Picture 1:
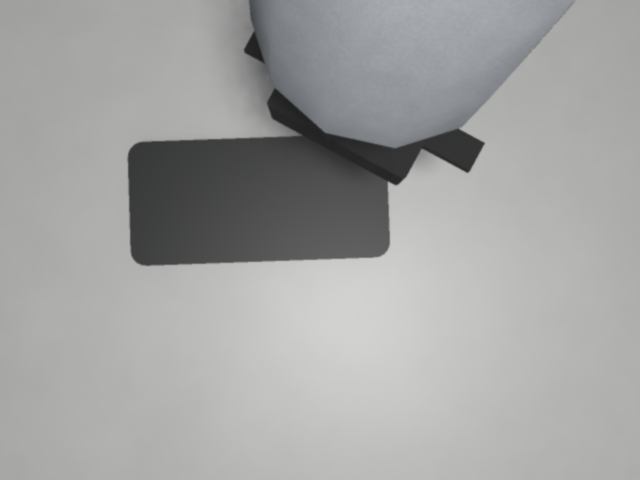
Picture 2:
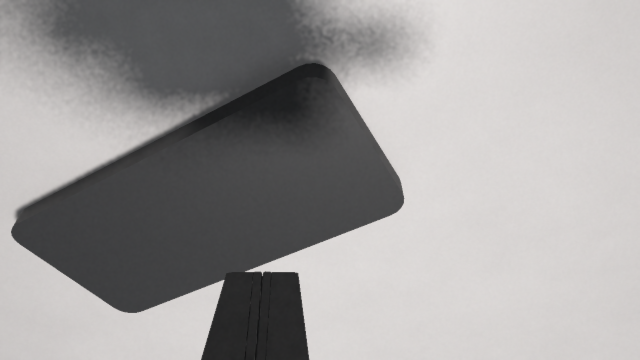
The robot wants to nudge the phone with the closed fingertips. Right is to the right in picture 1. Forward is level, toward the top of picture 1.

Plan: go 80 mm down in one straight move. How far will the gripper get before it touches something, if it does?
About 72 mm
